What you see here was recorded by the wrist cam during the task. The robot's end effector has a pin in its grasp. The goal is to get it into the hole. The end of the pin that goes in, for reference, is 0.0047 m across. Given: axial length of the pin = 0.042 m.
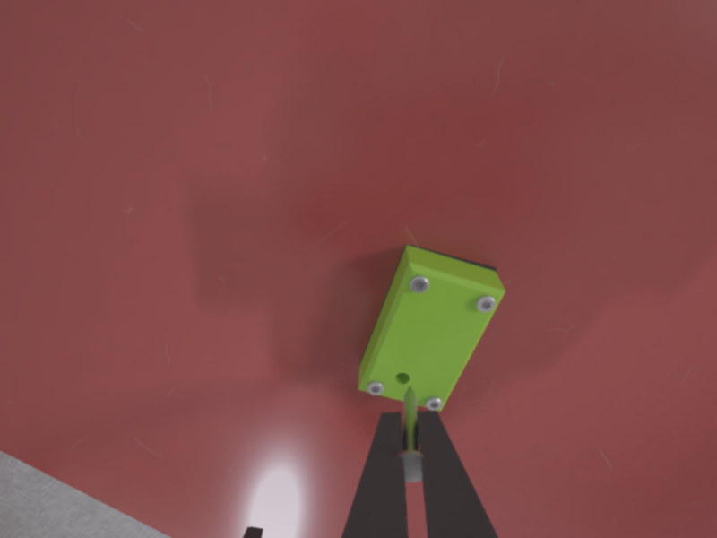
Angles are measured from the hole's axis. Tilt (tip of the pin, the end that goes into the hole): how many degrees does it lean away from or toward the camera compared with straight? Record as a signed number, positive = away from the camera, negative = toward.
10°
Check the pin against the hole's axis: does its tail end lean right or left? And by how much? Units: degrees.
left, 2 degrees
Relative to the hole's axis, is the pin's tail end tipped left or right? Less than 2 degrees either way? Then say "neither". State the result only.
left
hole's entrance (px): [402, 378]
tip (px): [410, 386]
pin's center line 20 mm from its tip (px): [410, 419]
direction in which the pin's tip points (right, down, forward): [0.11, -0.32, 0.94]
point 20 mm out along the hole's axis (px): [404, 417]
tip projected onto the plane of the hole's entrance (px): [409, 377]
